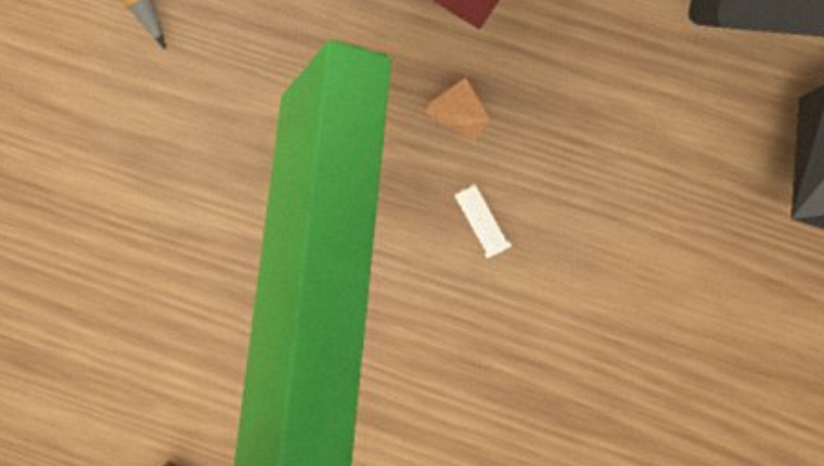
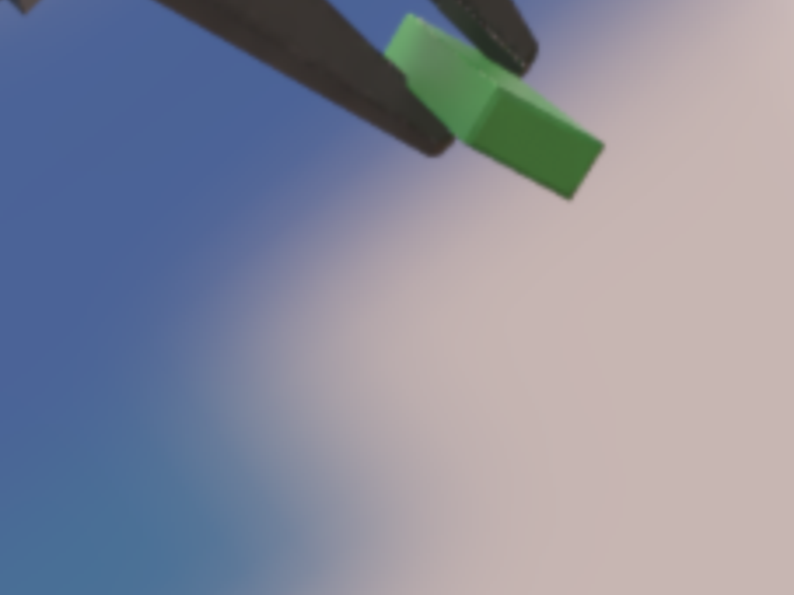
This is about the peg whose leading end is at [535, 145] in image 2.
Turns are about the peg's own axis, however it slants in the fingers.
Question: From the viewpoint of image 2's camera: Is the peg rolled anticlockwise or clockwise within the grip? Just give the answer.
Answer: Anticlockwise
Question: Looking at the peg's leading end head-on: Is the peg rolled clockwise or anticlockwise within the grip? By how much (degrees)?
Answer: 18.5 degrees anticlockwise
